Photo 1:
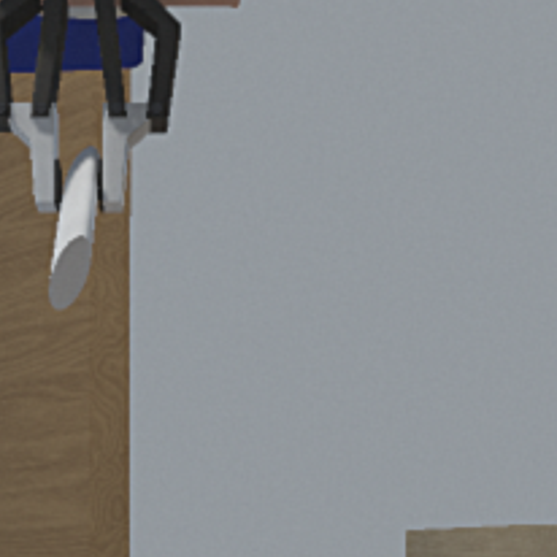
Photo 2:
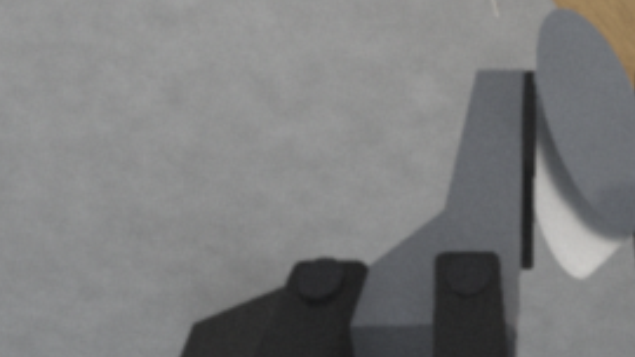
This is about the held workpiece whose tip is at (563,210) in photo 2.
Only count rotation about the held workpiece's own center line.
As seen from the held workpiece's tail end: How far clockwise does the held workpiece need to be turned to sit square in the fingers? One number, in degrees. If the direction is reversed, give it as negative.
20

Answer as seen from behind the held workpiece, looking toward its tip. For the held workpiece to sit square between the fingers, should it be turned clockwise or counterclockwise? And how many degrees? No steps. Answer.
20 deg clockwise

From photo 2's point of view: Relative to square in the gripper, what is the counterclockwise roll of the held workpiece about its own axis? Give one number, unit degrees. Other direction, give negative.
20
